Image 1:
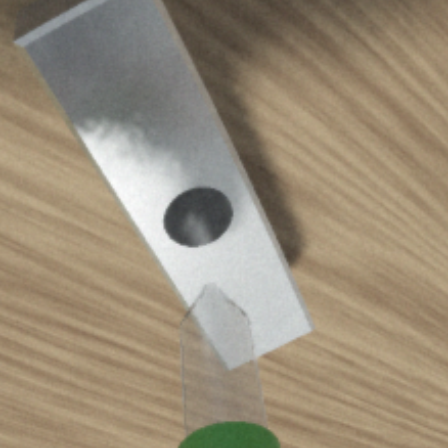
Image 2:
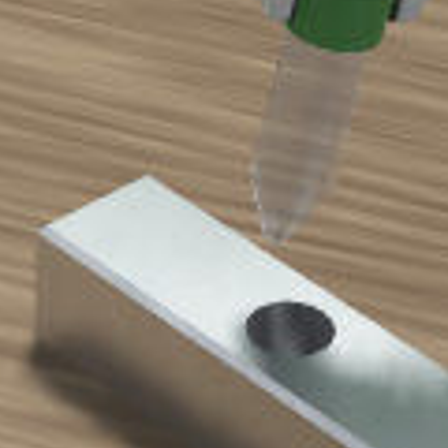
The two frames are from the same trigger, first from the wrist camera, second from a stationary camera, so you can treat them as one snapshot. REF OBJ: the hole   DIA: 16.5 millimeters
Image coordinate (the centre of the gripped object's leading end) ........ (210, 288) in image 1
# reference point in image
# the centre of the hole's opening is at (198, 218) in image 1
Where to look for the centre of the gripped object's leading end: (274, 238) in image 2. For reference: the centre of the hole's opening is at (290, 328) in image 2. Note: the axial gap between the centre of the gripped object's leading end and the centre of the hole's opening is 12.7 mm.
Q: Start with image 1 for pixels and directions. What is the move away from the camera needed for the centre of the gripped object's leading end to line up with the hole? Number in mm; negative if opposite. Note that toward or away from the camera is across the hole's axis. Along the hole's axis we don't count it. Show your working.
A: Image 1: tip at (210, 288), hole at (198, 218)
Image 2: tip at (274, 238), hole at (290, 328)
Let g be the gap along the axis, d the offset away from image 1's camera, and s the offset to the right in image 1
s ≈ -3.3 mm
In image 1 it looks 15.6 mm out along the axis: 0.58 g + 0.81 d + 0.02 s = 15.6
In image 2 it looks -4.2 mm across the axis (right is positive): -0.66 d - 0.75 s = -4.2
Solving: g = 12.9 mm, d = 10.1 mm
Final answer: -10.1
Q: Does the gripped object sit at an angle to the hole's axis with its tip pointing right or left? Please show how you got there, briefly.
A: Tip at (210, 288)
30 mm back along its center line: (221, 389)
If it were straight, that would be at (247, 387)
The difference has a component of 24.0 px left
At about 5.31 px/mm, that's 24.0 / 5.31 = 4.5 mm
Its back end leans asin(4.5 / 30) = 9° that way, so its tip points right
Final answer: right
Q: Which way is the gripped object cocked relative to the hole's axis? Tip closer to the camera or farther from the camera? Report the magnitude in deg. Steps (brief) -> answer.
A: Tip at (210, 288)
30 mm back along its center line: (221, 389)
If it were straight, that would be at (247, 387)
The difference has a component of 6.0 px closer to the camera
At about 3.3 px/mm, that's 6.0 / 3.3 = 1.8 mm
Its back end leans asin(1.8 / 30) = 3° that way, so its tip points farther from the camera
Final answer: 3° farther
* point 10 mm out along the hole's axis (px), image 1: (208, 242)
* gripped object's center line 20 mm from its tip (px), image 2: (299, 146)
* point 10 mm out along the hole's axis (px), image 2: (294, 284)
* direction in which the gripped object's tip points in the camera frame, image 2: [-0.15, 0.78, 0.61]
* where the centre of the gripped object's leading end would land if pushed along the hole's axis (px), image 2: (270, 294)
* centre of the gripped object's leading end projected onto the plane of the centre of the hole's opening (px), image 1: (198, 255)
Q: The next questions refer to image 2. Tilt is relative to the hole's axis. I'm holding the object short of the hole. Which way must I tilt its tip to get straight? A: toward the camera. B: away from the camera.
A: B
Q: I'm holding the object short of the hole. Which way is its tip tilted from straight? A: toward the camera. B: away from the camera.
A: A
